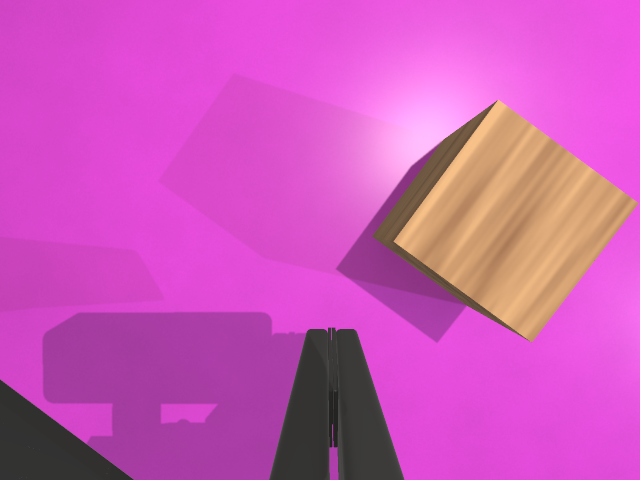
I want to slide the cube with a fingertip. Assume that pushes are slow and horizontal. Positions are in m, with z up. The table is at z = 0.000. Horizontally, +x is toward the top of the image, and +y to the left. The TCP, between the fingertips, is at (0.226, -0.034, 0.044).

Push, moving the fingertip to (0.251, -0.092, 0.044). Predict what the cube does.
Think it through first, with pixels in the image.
The push goes from (331, 352) to (529, 268).
In the image, it goes mostly right.
The center of mass is at (479, 223). Projected to the push's height, it's at (507, 222).
The push's line passes below the center of mass.
Pushing right, below the center of mass, turns it counterclockwise.
Answer: It slides, and turns counterclockwise by about 35° (seen from above).

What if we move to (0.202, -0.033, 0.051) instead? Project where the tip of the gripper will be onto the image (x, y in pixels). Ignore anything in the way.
(328, 445)

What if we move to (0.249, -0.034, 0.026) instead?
(330, 268)

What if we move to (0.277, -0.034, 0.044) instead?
(331, 179)

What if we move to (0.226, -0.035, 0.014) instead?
(331, 325)

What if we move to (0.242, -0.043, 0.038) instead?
(360, 294)

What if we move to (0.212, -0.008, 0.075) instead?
(208, 465)

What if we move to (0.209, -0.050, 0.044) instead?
(384, 408)
